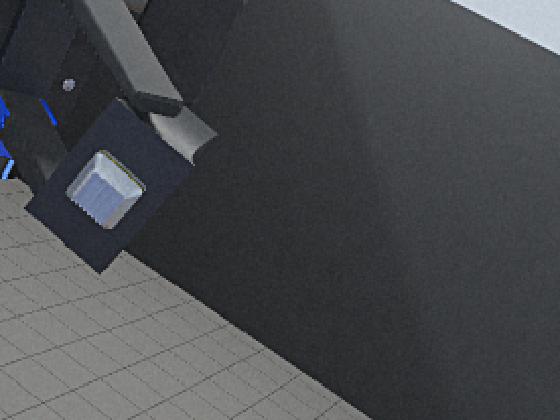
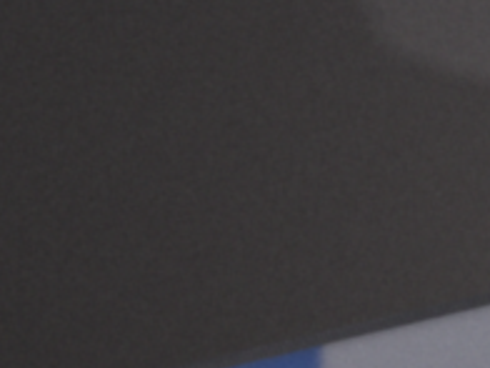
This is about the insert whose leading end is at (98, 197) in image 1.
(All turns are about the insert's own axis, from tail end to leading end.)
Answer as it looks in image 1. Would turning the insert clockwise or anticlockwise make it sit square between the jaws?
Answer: anticlockwise
